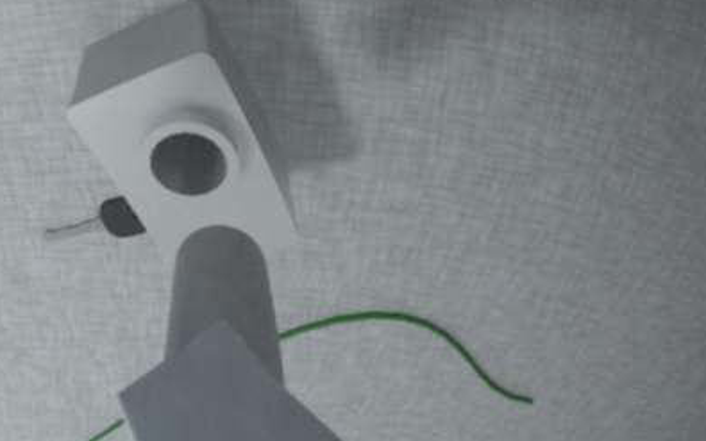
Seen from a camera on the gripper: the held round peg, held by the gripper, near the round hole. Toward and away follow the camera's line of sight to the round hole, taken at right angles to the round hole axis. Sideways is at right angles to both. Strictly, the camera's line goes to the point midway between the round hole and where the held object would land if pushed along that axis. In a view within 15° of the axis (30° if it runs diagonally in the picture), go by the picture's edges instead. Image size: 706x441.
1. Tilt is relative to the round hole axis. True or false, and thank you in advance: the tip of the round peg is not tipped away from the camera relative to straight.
False
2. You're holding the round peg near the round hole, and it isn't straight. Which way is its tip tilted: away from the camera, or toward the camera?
away
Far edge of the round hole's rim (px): [189, 195]
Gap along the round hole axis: 47 mm
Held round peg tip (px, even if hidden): [220, 265]
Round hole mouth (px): [188, 165]
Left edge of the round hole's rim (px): [149, 164]
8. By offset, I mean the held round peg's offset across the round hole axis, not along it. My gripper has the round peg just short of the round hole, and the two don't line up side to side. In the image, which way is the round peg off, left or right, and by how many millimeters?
Right, 9 mm
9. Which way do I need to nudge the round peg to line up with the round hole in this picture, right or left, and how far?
Left, 9 mm
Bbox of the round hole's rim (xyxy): [150, 132, 227, 196]
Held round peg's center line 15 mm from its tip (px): [221, 291]
